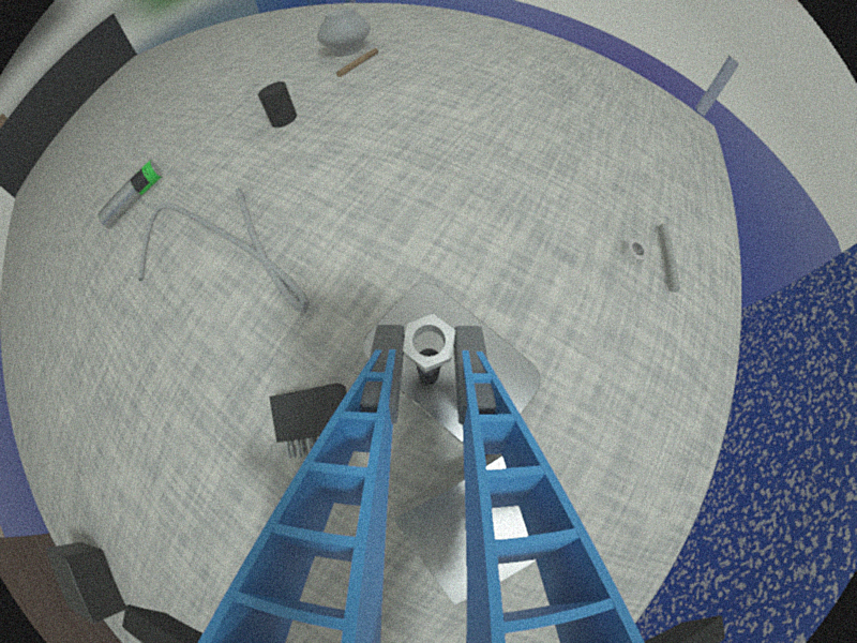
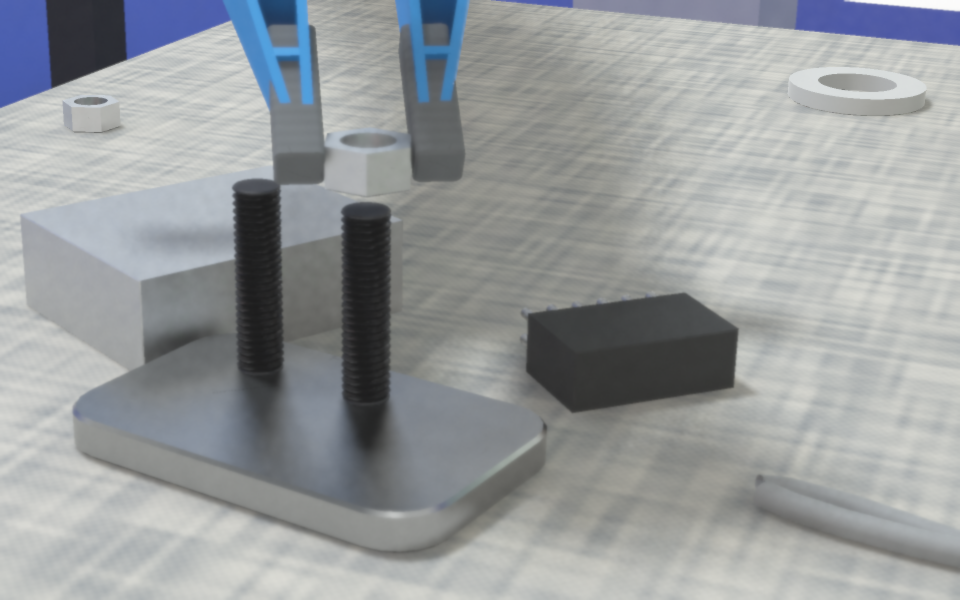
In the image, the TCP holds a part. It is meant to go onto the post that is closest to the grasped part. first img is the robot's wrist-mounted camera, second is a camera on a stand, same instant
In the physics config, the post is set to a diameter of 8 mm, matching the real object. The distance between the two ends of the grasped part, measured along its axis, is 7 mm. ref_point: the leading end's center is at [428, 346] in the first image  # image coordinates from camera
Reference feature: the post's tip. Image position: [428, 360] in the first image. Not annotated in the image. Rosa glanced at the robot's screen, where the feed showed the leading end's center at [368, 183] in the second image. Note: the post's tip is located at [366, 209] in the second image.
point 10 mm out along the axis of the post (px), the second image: [366, 146]
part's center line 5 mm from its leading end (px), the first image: [429, 342]
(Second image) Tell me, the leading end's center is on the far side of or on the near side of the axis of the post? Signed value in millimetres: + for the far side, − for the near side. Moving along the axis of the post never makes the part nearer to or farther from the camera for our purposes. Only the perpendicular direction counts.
-3.2
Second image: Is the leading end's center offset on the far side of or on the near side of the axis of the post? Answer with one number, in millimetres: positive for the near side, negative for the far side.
3.2
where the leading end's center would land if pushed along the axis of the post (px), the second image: [368, 215]
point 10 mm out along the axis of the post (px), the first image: [429, 353]
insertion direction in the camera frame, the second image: [-0.02, 0.93, 0.35]
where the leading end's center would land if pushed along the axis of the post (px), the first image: [428, 350]
